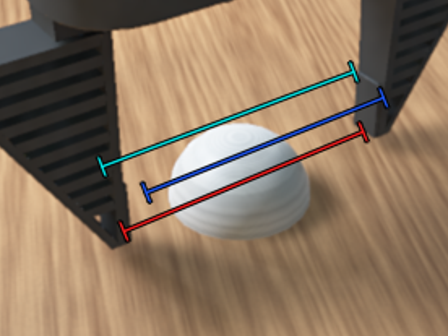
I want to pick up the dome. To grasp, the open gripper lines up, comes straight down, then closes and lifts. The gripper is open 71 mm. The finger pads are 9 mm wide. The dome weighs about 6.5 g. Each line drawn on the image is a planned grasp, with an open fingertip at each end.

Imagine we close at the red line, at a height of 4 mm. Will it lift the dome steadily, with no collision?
Yes
